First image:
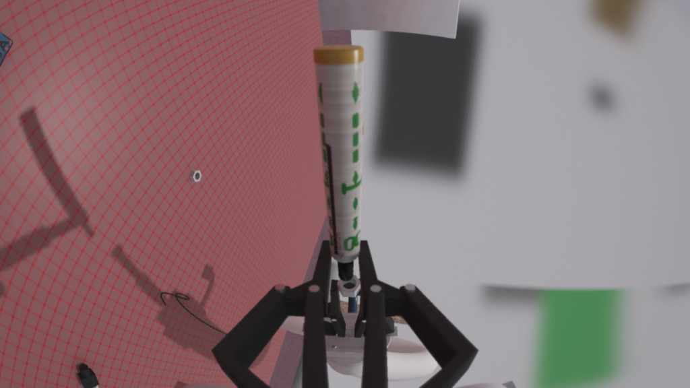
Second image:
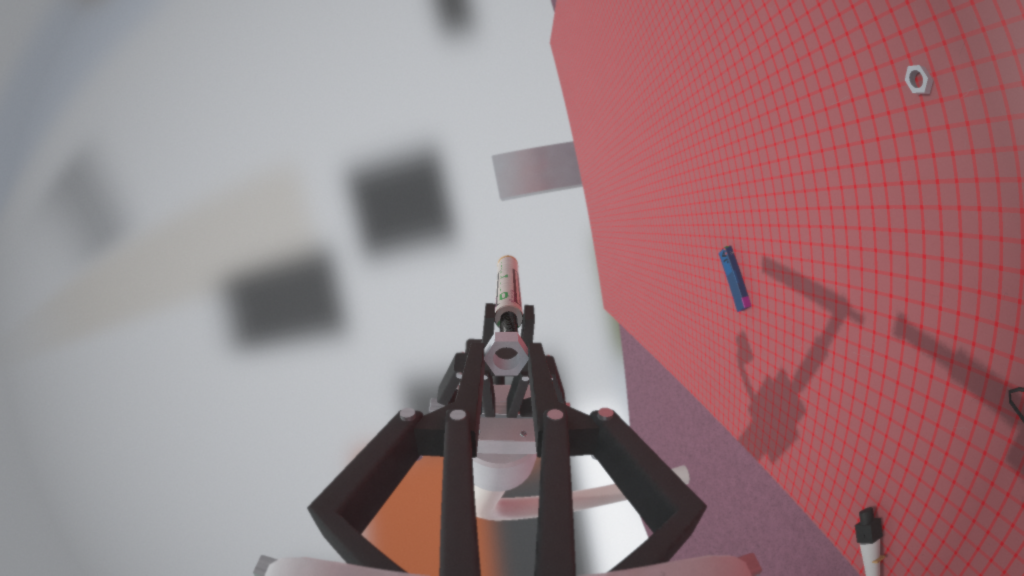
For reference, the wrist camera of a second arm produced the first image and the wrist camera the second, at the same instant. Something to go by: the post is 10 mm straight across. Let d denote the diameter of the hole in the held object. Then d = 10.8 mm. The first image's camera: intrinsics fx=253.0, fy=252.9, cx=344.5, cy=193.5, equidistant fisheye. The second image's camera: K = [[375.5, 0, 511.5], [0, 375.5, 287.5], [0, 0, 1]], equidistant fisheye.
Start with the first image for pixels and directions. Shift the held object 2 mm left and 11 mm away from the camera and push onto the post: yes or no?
No. That move goes the wrong way. Shift the held object 2 mm left and 11 mm toward the camera. Then guide it straight on.
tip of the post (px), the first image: [345, 275]
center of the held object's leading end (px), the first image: [349, 282]
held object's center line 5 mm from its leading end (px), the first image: [349, 286]
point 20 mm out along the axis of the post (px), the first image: [346, 290]
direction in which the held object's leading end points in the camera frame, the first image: [-0.02, -0.77, -0.63]
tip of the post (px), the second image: [509, 340]
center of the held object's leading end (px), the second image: [506, 348]
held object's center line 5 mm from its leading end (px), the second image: [506, 354]
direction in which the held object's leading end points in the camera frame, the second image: [-0.01, -0.34, 0.94]
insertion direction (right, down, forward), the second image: [-0.01, -0.34, 0.94]
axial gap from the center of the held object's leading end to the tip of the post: 28 mm
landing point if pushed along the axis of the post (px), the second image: [506, 320]
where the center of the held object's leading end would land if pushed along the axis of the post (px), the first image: [348, 262]
